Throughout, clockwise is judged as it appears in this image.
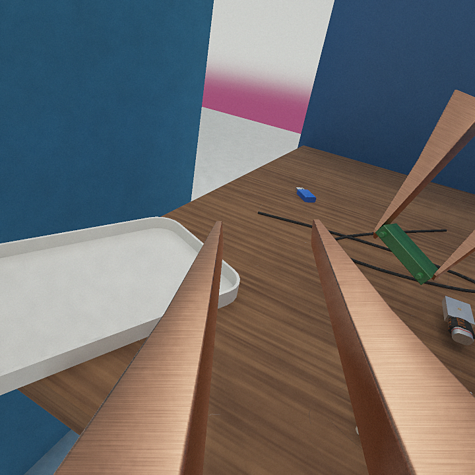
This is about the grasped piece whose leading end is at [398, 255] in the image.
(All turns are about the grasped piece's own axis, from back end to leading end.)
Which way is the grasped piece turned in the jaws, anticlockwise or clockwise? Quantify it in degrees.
clockwise, 14 degrees

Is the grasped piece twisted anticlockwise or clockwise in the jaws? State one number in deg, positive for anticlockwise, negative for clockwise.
-14
